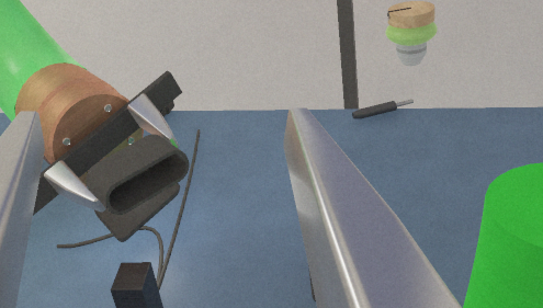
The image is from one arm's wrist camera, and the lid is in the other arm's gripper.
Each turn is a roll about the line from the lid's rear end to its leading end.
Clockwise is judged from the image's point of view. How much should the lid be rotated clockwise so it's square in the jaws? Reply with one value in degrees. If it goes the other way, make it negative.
-12.1
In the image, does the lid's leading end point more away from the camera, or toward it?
toward
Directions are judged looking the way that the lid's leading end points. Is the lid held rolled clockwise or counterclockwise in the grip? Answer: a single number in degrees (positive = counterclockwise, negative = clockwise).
12.1
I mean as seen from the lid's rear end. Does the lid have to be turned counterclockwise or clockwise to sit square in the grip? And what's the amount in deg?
clockwise, 12.1 degrees
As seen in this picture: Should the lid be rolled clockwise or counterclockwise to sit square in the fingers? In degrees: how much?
counterclockwise, 12.1 degrees
